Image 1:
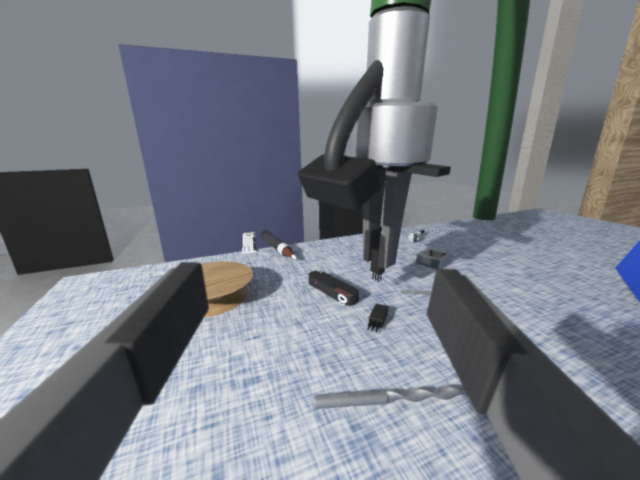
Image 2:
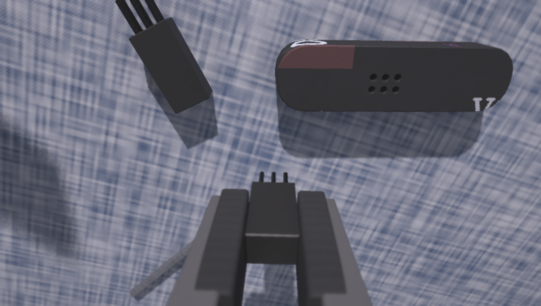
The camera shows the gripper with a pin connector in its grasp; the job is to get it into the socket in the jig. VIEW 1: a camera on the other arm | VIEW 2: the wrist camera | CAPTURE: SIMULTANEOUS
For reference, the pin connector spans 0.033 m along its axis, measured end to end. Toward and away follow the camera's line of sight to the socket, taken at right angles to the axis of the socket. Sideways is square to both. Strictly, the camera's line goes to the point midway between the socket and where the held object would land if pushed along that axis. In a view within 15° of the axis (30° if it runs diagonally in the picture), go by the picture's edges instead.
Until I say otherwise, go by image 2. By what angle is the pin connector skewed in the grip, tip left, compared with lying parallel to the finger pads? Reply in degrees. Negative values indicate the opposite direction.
0

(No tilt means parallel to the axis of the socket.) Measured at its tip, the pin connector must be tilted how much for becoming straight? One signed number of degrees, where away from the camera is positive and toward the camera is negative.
-3°

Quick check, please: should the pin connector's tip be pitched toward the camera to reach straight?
Yes

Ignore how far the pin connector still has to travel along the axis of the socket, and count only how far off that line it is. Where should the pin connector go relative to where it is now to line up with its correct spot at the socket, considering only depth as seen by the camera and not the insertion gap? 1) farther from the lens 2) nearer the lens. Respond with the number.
2

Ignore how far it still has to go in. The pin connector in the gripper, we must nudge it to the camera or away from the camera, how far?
To the camera, 8.8 mm.

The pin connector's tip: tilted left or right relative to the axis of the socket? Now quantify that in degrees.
2° right
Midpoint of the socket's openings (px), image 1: (334, 282)
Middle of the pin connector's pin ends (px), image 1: (376, 280)
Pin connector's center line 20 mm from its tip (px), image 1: (378, 262)
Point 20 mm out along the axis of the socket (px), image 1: (334, 264)
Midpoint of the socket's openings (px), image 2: (384, 83)
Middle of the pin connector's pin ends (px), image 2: (273, 179)
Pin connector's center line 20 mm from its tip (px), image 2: (272, 216)
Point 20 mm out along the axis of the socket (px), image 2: (413, 105)
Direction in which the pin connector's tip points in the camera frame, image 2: [0.01, -0.41, 0.91]
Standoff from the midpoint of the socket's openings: 5.7 mm
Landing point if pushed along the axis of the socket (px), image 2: (272, 170)
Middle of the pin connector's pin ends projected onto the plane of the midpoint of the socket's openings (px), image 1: (376, 285)

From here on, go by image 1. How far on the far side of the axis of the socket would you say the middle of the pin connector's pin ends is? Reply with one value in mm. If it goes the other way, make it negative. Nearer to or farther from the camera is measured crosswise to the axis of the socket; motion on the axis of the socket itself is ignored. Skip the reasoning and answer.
-1.8
